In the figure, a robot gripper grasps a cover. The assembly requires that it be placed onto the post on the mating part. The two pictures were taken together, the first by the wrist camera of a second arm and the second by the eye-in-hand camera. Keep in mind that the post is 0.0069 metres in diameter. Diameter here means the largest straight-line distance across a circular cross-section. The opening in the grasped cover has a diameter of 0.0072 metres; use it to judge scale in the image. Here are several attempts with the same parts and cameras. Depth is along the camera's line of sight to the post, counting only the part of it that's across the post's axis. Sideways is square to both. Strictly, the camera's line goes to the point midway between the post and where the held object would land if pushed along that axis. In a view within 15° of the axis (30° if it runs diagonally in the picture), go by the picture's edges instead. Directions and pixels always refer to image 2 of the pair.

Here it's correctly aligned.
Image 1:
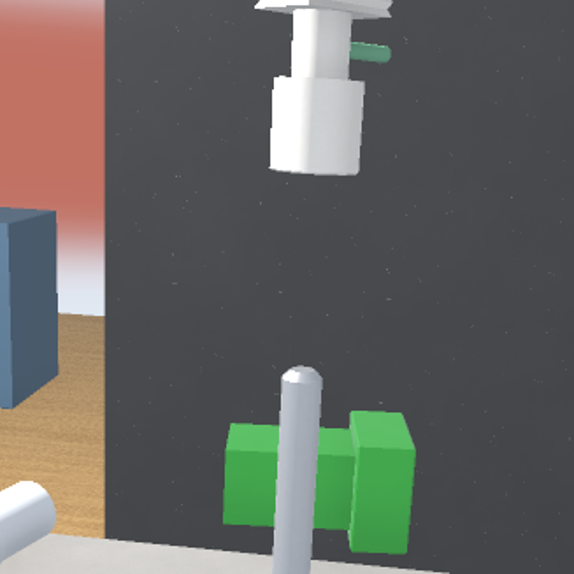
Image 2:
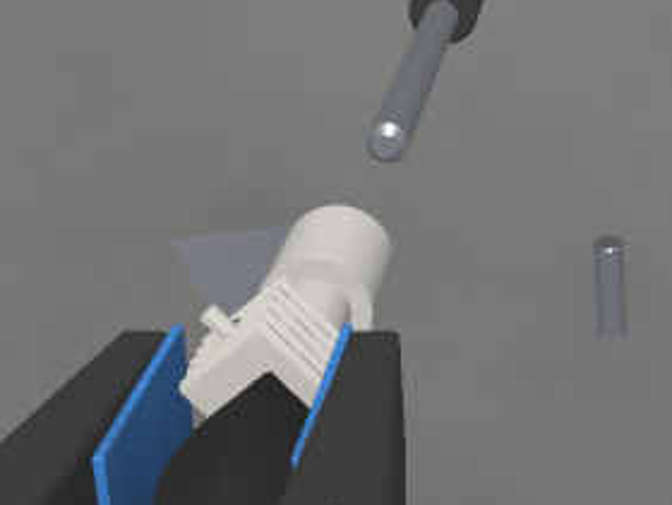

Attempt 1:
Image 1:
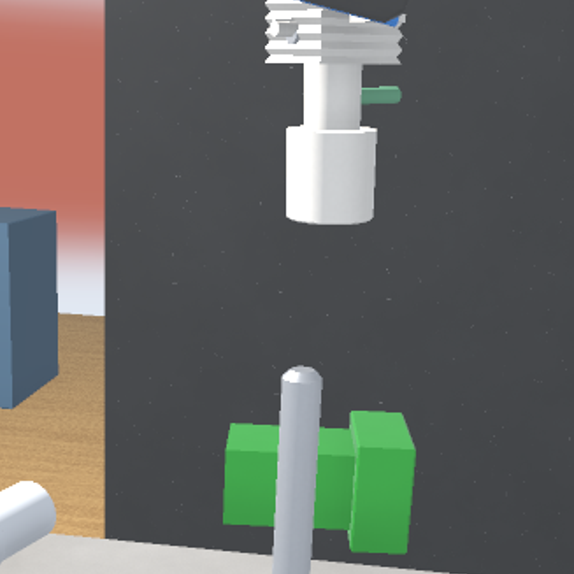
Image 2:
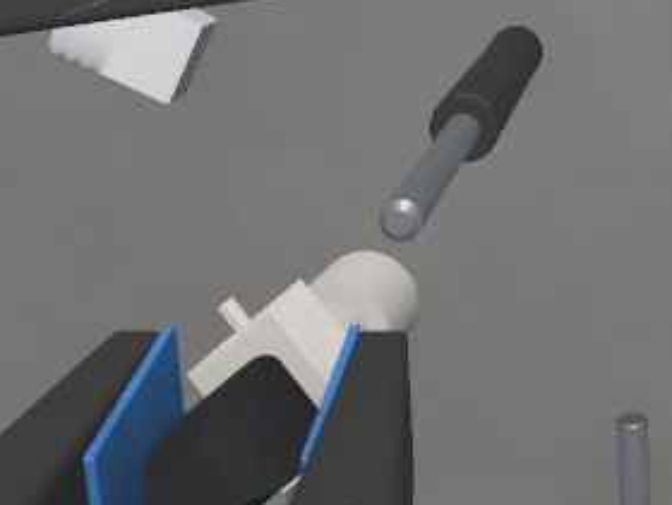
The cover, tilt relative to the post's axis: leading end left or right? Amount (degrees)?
Right, 4 degrees
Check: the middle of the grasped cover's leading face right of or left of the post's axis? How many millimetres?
Right, 1 mm
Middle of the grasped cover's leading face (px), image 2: [367, 303]
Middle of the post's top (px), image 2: [398, 223]
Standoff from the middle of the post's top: 26 mm

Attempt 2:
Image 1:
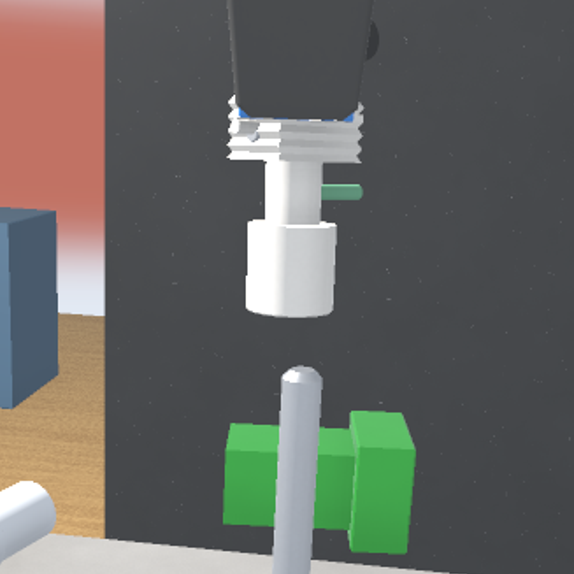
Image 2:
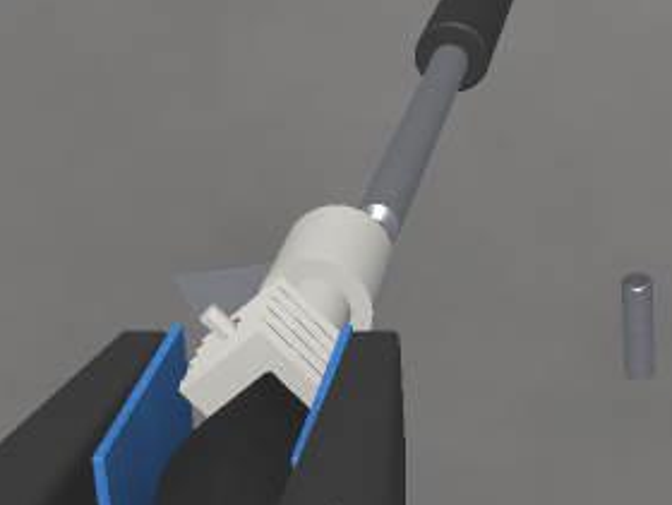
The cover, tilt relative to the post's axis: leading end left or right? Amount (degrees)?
Left, 1 degree
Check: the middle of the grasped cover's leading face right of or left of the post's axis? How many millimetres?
Left, 3 mm
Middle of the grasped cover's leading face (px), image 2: [339, 252]
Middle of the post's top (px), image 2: [373, 231]
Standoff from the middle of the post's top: 11 mm

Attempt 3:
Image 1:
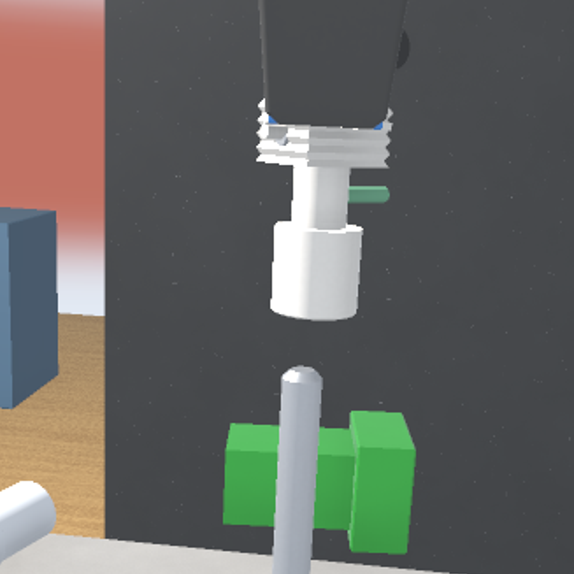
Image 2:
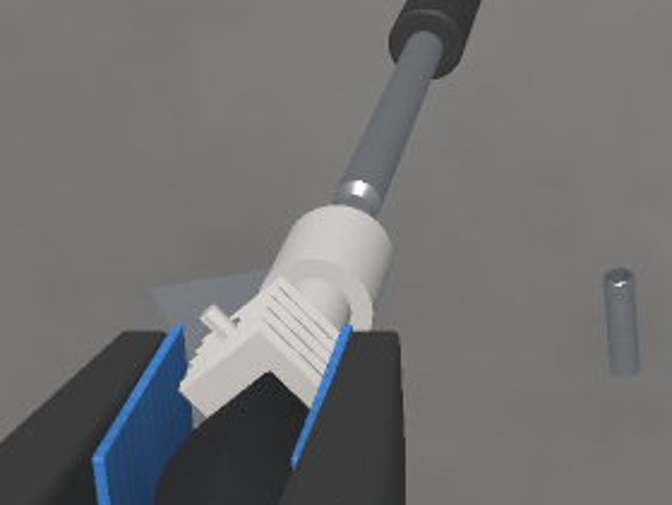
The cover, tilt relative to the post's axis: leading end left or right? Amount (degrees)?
0 degrees
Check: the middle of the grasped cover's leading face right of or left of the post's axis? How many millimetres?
Right, 1 mm
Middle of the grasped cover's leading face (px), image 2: [339, 252]
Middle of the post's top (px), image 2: [354, 207]
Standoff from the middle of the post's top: 10 mm

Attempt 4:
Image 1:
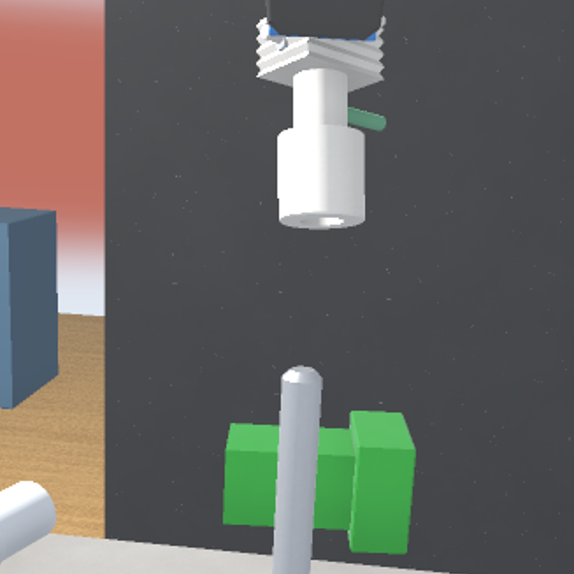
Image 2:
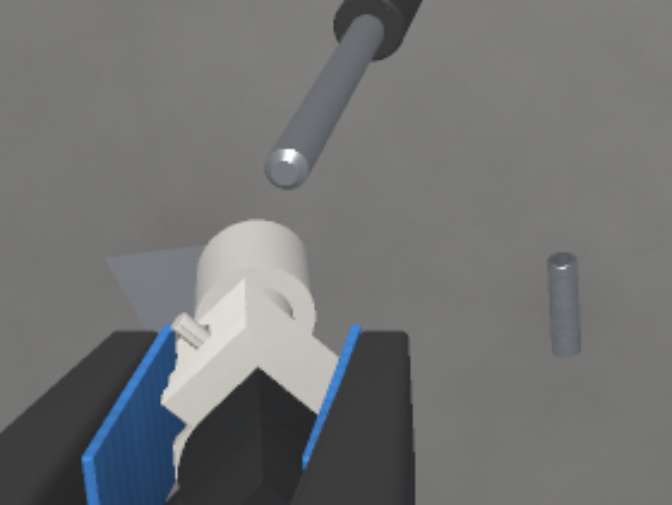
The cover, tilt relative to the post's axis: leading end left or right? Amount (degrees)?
Left, 13 degrees
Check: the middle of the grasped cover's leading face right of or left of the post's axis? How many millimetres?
Right, 3 mm
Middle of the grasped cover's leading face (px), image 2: [253, 269]
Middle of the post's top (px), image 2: [284, 173]
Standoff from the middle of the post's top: 25 mm

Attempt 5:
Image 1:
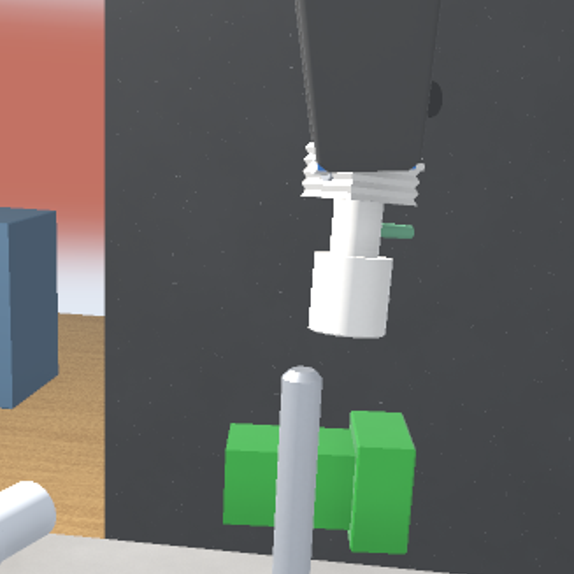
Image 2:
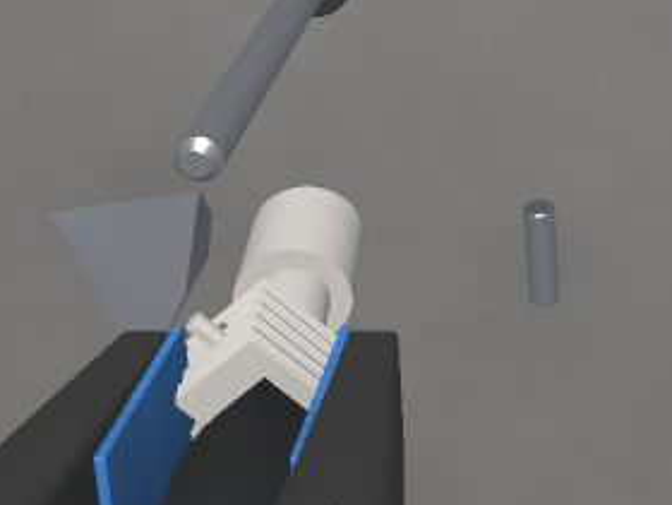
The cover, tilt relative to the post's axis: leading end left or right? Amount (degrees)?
Left, 6 degrees
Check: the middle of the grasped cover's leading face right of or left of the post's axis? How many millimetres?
Right, 17 mm
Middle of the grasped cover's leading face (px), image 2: [308, 231]
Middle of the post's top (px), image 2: [194, 164]
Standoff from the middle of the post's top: 3 mm
